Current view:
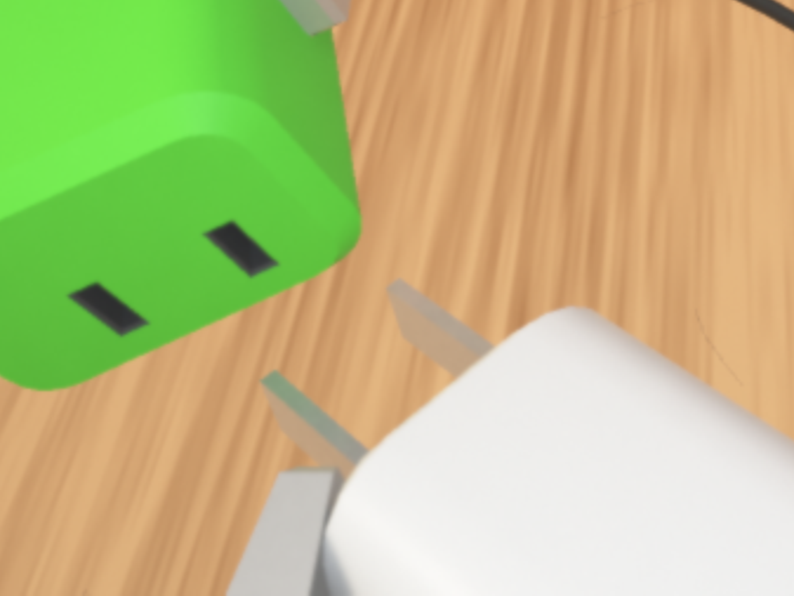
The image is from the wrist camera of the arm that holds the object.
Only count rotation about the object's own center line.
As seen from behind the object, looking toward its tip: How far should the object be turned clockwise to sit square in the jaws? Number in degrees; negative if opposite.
+9
